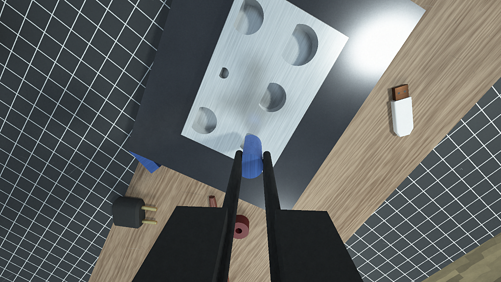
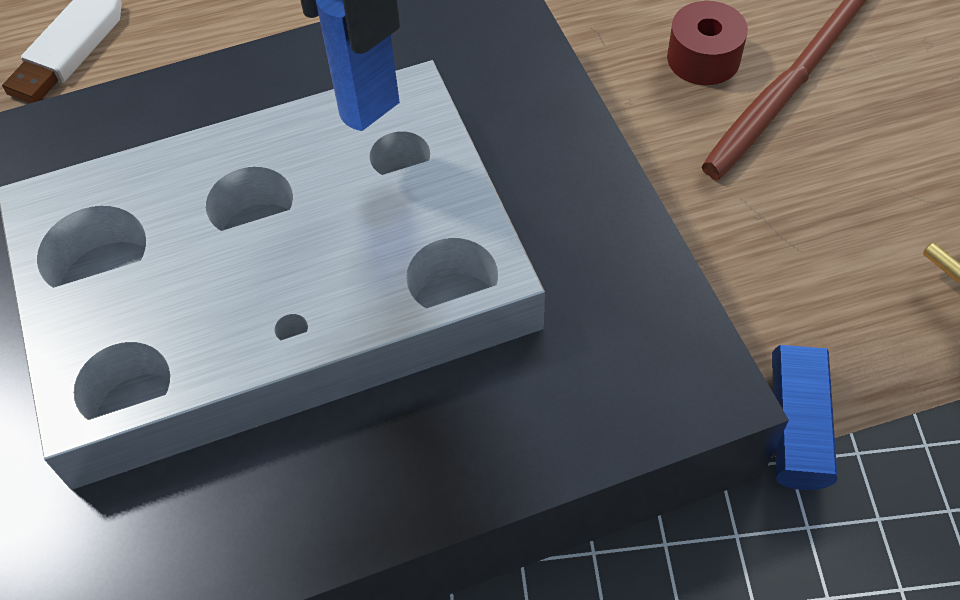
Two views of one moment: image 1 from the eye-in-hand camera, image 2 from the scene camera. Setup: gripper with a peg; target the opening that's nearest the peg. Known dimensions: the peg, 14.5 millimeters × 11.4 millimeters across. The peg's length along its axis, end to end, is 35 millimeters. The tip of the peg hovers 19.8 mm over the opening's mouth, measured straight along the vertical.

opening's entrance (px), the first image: [248, 142]
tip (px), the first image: [251, 144]
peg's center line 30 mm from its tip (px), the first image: [250, 162]
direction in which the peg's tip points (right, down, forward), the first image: [0.02, -0.33, 0.94]
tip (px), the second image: [369, 107]
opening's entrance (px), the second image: [399, 154]
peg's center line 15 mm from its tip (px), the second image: [361, 62]
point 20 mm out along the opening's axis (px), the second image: [392, 100]
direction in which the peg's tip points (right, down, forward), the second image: [0.03, 0.53, 0.85]
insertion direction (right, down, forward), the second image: [0.03, 0.53, 0.85]
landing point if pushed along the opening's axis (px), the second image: [378, 161]
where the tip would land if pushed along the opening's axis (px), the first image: [251, 136]

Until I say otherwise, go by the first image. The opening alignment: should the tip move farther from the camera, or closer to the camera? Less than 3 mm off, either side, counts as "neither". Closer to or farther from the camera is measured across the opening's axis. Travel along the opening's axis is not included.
farther

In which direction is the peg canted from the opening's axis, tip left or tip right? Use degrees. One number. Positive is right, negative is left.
0.0

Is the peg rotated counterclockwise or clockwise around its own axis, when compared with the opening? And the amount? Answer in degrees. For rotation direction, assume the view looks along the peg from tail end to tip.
counterclockwise, 25.0°

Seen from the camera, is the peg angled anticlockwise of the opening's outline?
Yes
